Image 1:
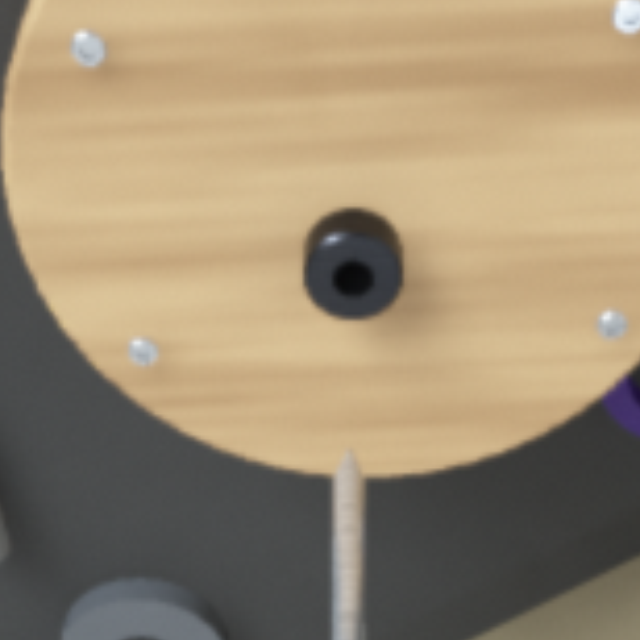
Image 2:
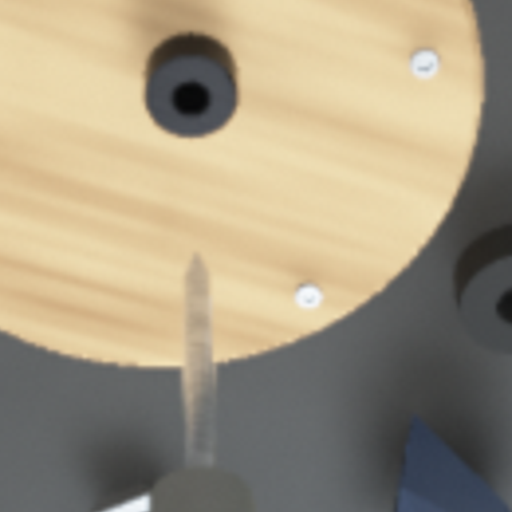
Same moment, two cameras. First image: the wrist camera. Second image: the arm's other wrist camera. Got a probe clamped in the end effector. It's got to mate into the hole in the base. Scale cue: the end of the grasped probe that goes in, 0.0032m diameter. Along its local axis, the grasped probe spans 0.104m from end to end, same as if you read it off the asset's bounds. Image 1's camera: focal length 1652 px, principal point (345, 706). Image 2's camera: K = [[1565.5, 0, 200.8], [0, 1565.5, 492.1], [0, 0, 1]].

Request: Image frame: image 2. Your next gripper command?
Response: It's lined up and straight, so guide it straight in.
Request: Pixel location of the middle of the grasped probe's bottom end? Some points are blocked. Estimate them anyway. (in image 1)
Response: (349, 450)
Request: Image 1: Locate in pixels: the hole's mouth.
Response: (353, 279)
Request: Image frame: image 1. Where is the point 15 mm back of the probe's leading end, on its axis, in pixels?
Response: (348, 539)
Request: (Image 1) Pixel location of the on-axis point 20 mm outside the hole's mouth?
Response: (353, 372)
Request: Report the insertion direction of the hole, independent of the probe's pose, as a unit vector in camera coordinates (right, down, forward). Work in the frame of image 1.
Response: [0.00, -0.72, 0.70]
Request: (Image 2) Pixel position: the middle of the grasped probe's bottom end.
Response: (196, 253)
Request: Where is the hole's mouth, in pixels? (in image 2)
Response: (191, 99)
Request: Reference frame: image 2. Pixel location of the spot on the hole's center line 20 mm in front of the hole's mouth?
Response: (191, 184)
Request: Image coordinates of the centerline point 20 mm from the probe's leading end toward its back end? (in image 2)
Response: (198, 363)
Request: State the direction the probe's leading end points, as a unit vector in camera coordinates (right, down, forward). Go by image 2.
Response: [-0.01, -0.70, 0.72]
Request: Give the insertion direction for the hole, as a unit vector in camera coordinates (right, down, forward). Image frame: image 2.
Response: [-0.01, -0.70, 0.71]
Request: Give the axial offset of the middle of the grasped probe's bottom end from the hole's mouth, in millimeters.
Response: 34.4
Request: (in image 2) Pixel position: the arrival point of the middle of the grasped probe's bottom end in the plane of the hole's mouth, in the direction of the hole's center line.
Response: (195, 98)
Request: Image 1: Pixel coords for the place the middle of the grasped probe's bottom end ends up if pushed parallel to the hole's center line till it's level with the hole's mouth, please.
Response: (348, 281)
